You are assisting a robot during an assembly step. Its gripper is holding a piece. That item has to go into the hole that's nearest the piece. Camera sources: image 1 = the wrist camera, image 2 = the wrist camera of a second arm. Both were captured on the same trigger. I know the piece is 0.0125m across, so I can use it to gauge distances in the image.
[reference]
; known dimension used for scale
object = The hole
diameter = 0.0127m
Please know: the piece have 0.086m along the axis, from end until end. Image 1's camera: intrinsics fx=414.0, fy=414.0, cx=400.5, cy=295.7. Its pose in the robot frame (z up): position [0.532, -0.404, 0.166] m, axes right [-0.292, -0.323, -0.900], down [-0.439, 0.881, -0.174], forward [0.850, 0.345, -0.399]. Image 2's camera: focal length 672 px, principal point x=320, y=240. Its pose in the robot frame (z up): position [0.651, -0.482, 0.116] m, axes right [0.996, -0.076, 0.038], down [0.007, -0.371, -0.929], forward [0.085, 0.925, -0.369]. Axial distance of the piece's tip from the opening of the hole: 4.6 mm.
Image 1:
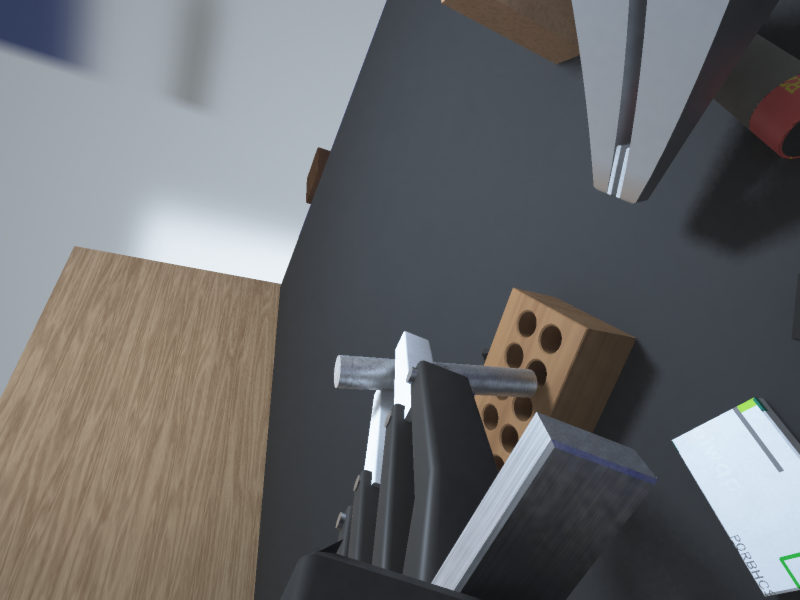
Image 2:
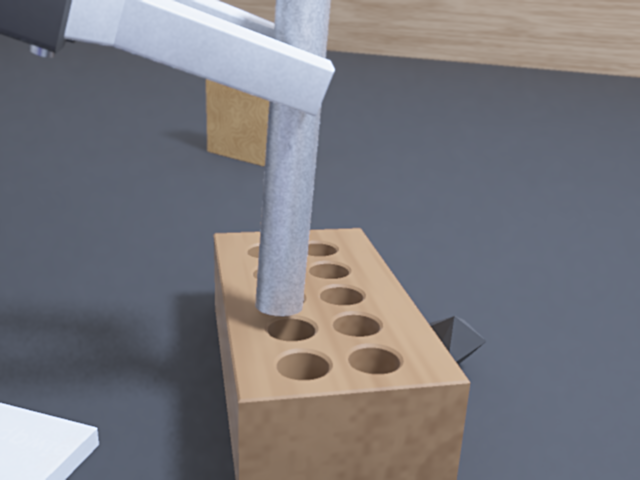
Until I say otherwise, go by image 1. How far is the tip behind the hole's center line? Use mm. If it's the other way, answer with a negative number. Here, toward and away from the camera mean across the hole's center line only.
-1
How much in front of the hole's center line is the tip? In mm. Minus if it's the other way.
1
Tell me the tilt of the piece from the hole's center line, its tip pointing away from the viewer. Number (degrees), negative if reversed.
-6
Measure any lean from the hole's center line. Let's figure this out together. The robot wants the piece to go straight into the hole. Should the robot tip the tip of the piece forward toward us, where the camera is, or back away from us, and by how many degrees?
Back away from us, 6 degrees.
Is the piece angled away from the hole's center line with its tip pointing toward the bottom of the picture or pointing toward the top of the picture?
Up
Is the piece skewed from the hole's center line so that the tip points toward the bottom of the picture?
No
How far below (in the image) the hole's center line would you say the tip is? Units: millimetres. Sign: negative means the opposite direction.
4
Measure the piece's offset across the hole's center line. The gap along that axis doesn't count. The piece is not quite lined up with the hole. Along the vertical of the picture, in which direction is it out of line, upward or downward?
Downward
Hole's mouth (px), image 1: x=535, y=374
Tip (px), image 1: x=528, y=383
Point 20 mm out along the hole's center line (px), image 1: x=500, y=369
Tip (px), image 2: x=278, y=306
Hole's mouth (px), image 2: x=291, y=327
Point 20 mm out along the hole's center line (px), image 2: x=293, y=257
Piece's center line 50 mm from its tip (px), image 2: x=294, y=113
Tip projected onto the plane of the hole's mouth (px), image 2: x=278, y=321
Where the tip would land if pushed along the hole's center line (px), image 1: x=536, y=384
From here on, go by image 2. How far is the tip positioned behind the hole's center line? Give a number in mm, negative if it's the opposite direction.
3
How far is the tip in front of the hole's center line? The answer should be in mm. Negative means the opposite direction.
-3
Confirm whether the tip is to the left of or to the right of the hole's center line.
Left
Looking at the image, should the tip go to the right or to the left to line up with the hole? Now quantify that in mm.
Right, 3 mm
